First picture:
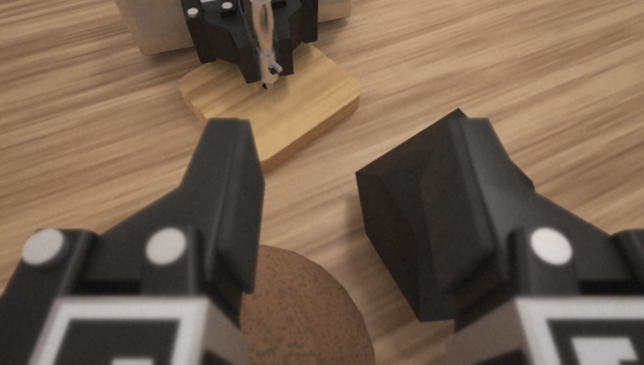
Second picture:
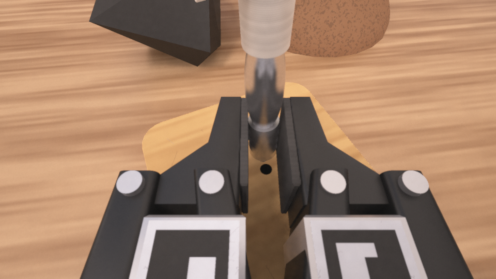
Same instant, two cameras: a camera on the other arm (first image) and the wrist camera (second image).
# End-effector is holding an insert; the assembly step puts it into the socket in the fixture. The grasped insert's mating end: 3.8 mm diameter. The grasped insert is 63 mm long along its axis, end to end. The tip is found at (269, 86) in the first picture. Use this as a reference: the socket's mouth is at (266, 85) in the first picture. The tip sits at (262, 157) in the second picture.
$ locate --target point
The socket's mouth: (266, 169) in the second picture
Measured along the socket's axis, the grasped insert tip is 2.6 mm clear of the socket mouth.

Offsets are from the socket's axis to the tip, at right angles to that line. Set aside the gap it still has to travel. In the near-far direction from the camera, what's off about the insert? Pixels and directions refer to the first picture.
It's too near the camera.
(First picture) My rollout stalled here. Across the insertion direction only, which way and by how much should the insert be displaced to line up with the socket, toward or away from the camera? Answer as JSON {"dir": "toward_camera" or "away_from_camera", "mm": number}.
{"dir": "away_from_camera", "mm": 3.1}
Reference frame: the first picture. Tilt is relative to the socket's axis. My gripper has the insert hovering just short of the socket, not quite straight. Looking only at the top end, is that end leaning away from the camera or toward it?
Away from the camera.
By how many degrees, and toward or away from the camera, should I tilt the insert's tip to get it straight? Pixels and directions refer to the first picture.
2 degrees, away from the camera.
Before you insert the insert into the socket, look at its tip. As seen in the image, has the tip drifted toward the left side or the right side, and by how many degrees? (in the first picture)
The left side, 2 degrees
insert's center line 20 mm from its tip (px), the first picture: (266, 52)
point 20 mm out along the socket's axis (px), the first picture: (261, 53)
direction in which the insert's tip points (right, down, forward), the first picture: [-0.05, 0.52, 0.85]
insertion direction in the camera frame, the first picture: [-0.02, 0.49, 0.87]
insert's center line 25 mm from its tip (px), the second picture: (263, 111)
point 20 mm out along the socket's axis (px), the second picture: (270, 136)
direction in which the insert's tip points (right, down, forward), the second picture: [0.04, 0.53, 0.85]
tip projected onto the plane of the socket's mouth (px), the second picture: (262, 160)
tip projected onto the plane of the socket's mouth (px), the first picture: (270, 89)
